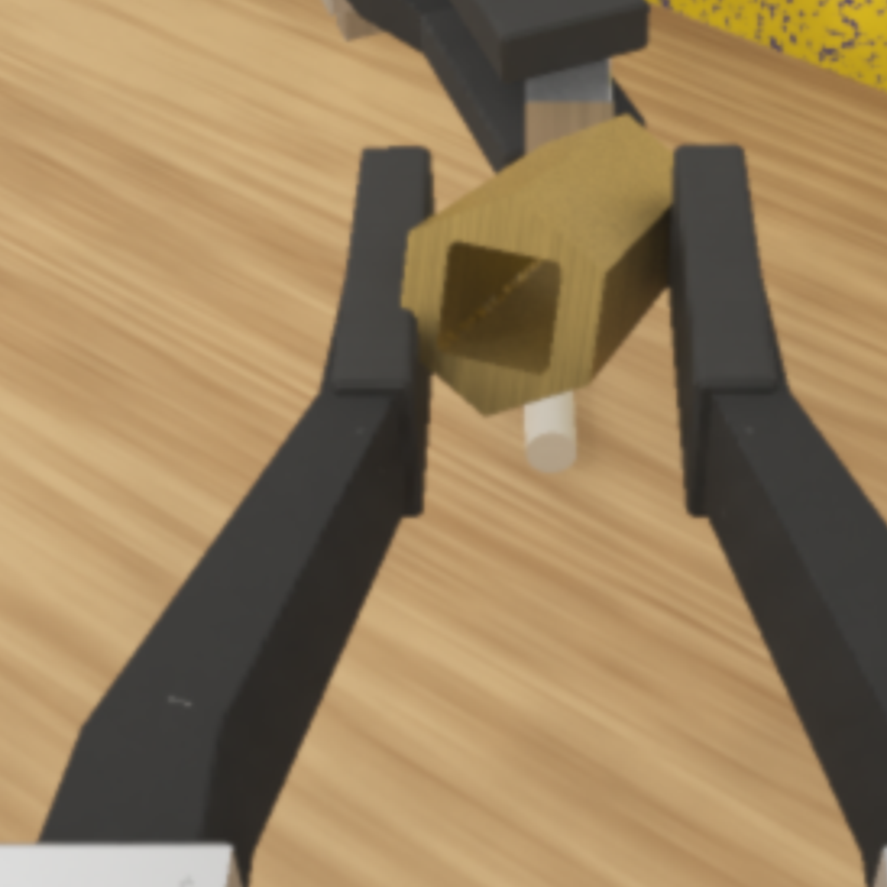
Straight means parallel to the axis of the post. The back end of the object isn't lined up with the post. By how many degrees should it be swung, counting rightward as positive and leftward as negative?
+15°
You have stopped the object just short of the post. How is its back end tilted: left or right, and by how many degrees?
Left, 15°
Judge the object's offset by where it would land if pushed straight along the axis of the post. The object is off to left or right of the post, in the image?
Right
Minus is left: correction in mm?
-4.6 mm
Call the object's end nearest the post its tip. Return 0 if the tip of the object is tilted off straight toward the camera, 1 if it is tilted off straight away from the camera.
1
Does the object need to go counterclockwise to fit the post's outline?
Yes
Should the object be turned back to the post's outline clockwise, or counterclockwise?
counterclockwise
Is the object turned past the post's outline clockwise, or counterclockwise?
clockwise
